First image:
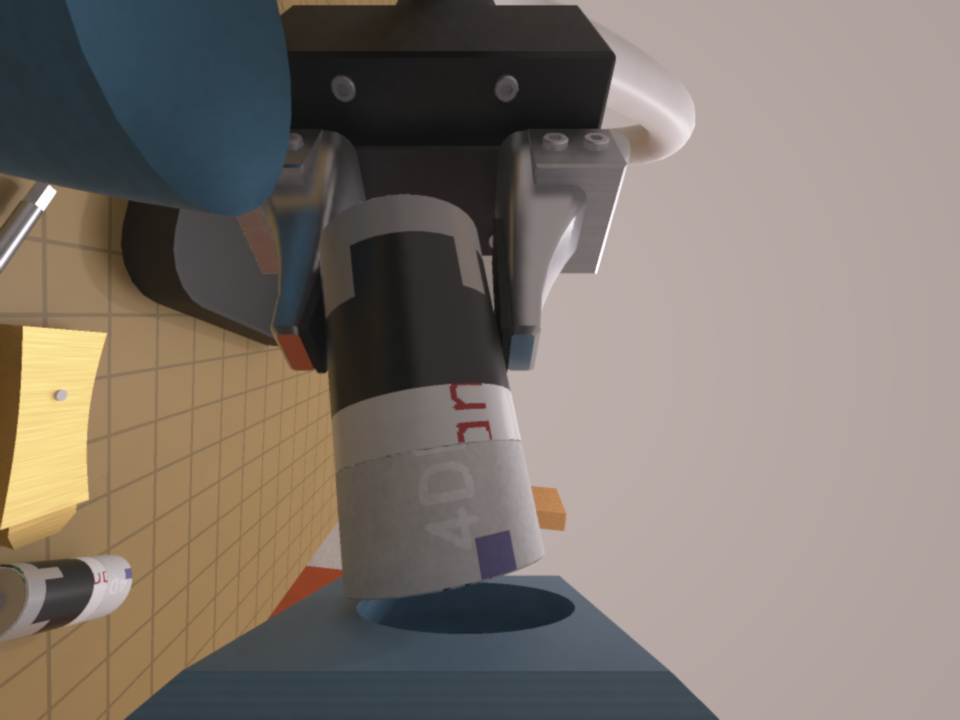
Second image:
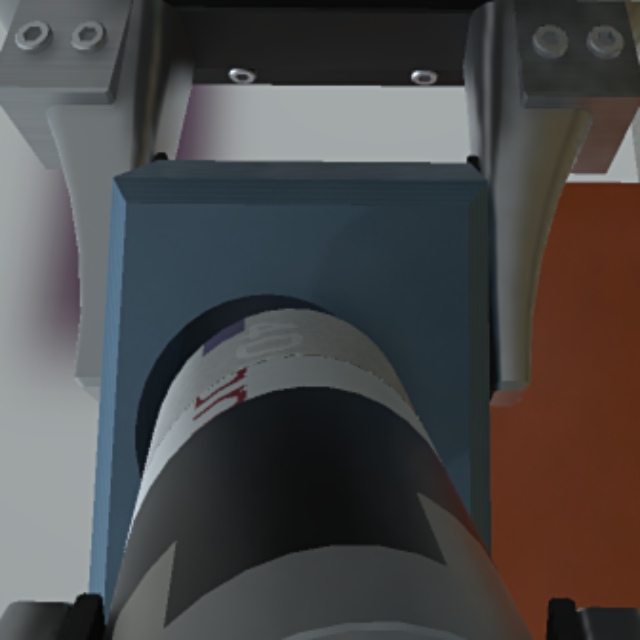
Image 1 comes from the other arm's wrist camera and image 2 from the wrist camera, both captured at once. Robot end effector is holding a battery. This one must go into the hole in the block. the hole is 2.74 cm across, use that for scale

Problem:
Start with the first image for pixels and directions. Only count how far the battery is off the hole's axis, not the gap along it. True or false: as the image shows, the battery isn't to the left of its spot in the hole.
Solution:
False
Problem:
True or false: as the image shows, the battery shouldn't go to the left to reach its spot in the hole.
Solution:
True
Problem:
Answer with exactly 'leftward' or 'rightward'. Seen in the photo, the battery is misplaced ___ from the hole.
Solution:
leftward
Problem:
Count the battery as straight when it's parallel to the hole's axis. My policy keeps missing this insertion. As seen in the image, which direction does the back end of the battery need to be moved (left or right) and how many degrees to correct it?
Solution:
Right, 10.0 degrees
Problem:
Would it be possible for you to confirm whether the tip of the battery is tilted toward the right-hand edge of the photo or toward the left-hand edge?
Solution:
It is tilted toward the right-hand edge.
